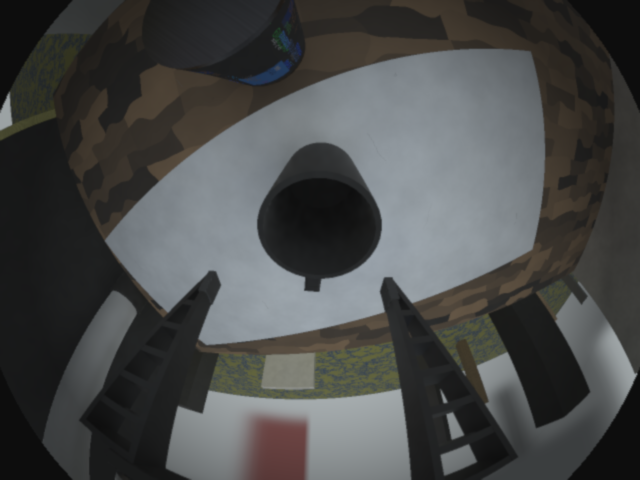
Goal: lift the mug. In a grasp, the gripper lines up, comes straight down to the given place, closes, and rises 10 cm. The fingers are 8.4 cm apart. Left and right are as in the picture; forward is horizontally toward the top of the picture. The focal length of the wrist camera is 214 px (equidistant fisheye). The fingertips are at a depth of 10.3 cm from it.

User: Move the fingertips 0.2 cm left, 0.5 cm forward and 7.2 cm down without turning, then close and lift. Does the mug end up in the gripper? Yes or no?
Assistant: No

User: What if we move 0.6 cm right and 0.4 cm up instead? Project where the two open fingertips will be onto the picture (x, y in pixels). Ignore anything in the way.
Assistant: (226, 283) and (393, 288)

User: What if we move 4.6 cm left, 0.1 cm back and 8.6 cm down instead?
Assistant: (211, 210) and (303, 210)

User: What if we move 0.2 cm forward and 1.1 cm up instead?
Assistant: (210, 289) and (386, 297)

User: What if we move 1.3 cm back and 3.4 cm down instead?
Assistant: (242, 256) and (367, 260)
